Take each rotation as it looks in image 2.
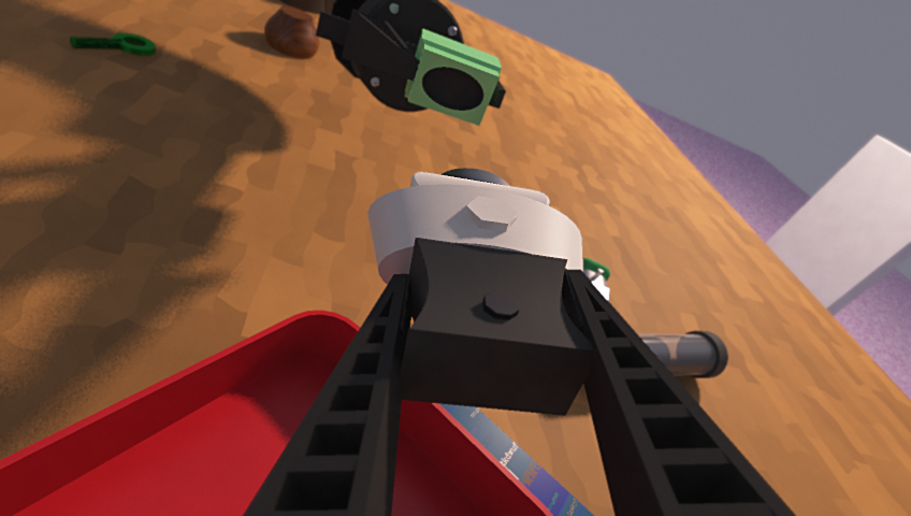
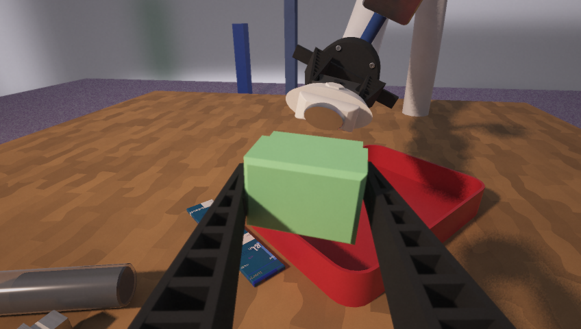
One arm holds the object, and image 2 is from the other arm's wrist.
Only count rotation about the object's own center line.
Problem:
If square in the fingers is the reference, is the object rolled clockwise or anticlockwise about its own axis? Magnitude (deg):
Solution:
13 degrees anticlockwise
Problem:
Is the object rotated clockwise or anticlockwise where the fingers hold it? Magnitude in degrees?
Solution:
13 degrees anticlockwise
